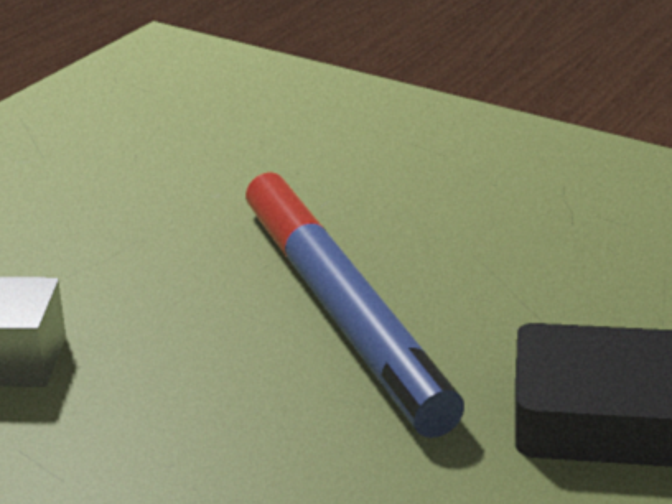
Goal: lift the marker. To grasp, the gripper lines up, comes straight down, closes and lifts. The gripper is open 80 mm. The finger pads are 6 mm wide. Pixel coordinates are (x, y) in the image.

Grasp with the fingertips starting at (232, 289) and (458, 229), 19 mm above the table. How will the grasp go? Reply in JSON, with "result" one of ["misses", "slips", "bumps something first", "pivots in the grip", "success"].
{"result": "misses"}
